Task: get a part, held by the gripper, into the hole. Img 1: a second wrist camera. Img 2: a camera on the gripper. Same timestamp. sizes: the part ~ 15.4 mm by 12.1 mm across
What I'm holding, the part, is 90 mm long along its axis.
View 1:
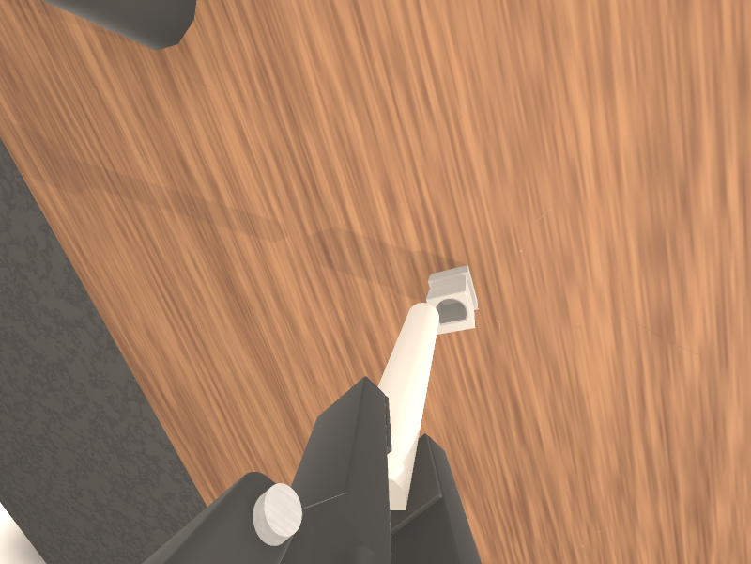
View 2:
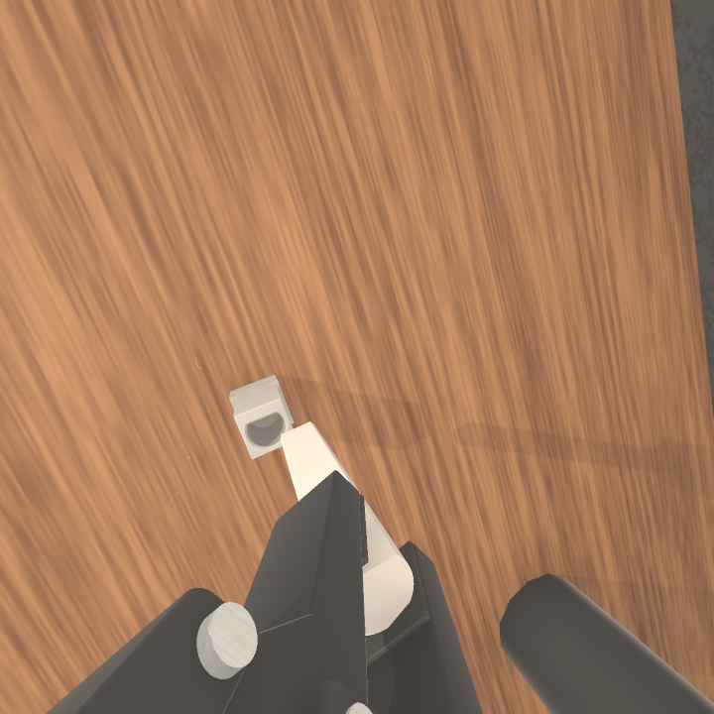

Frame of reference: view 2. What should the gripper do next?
Move the part 11.6 mm left and 4.8 mm towards the camera. Then slide it straight in.
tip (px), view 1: (423, 317)
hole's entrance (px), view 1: (450, 314)
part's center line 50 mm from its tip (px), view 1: (405, 380)
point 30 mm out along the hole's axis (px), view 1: (446, 341)
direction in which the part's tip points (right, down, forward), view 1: [0.25, -0.33, 0.91]
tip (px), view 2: (299, 437)
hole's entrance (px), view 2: (266, 429)
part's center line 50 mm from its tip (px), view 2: (325, 491)
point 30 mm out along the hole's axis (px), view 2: (272, 455)
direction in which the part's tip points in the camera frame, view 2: [-0.29, -0.09, 0.95]
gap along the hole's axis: 10.8 mm
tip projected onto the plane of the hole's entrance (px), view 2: (296, 429)
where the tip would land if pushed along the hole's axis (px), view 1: (426, 309)
